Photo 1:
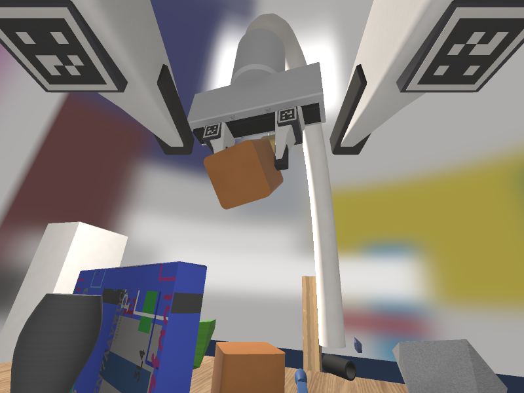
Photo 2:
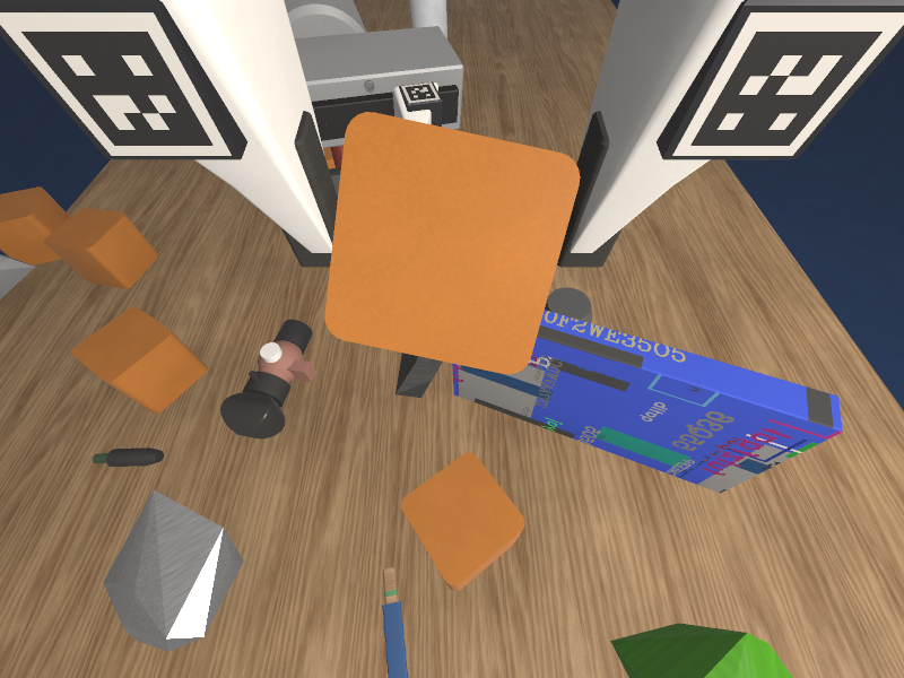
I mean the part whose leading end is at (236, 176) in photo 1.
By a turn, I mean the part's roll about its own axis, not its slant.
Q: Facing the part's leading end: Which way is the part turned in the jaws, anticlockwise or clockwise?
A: Anticlockwise
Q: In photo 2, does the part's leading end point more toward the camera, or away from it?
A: Away
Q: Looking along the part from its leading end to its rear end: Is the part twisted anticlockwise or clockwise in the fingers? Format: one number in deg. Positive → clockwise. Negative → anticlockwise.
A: -12
